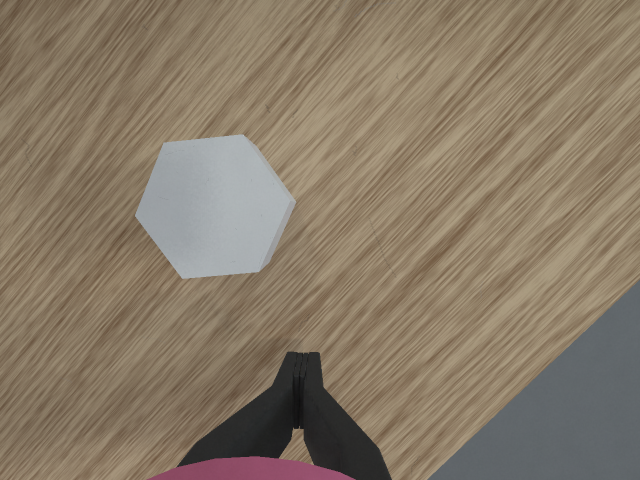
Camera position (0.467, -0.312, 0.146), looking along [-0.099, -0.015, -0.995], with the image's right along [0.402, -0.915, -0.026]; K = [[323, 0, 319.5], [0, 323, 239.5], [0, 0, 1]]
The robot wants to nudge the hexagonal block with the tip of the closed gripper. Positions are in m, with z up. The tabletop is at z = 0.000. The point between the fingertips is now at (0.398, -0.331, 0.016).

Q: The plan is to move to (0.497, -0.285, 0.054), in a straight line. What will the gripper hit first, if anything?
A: Nothing
